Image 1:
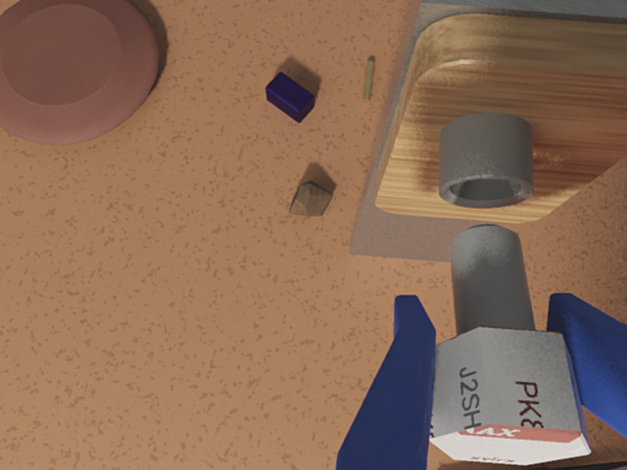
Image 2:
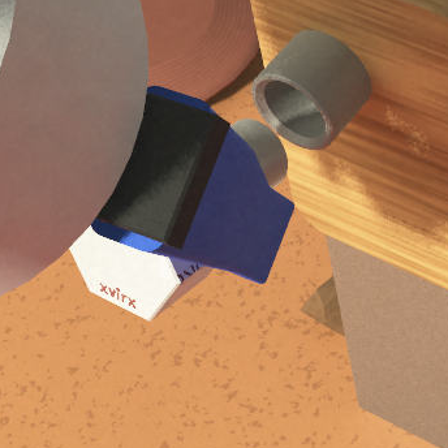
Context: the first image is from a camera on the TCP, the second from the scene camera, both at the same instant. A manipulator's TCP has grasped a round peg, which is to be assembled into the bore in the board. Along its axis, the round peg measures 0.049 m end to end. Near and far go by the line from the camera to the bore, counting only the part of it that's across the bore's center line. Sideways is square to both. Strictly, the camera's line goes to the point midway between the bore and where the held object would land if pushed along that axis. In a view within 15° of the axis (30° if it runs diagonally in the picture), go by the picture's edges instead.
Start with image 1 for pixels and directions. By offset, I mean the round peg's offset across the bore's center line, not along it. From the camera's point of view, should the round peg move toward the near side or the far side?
Toward the near side.
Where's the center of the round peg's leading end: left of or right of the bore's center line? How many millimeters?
Left, 0.4 mm
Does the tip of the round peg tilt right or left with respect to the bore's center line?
Left
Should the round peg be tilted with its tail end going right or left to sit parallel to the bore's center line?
Left
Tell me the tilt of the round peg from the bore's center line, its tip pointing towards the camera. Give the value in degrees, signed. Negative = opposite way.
-16.7
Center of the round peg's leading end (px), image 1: (483, 238)
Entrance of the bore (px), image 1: (484, 194)
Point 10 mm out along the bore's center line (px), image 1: (484, 232)
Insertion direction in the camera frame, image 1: [0.08, -0.96, 0.28]
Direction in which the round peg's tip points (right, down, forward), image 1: [0.07, -0.83, 0.55]
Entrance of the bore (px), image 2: (290, 113)
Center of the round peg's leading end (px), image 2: (262, 149)
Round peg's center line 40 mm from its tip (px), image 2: (146, 232)
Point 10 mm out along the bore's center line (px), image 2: (265, 142)
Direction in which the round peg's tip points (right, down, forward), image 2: [0.53, -0.46, 0.72]
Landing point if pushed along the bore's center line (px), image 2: (291, 116)
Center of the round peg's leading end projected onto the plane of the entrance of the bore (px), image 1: (483, 195)
